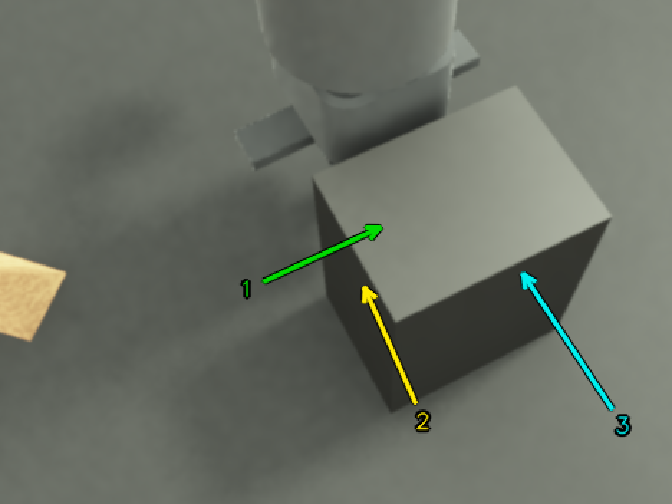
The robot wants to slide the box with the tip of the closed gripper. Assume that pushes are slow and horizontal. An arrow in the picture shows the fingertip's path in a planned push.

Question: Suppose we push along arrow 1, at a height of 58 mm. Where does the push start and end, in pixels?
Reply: From (264, 281) to (379, 227)

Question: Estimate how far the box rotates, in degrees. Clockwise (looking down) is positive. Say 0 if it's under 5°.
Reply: 16
